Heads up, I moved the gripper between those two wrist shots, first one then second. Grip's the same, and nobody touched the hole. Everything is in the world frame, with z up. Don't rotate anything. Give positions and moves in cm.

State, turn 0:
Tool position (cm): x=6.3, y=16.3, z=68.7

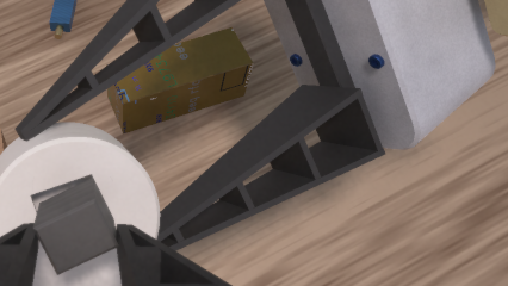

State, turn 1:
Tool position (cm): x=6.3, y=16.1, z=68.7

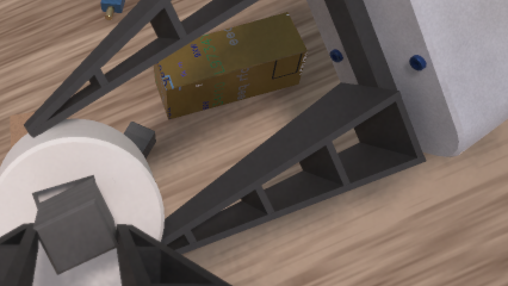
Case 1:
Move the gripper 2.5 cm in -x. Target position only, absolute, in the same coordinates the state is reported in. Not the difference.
x=3.8, y=16.1, z=68.7
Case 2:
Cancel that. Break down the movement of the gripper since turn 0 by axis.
x=0.0, y=-0.2, z=0.0
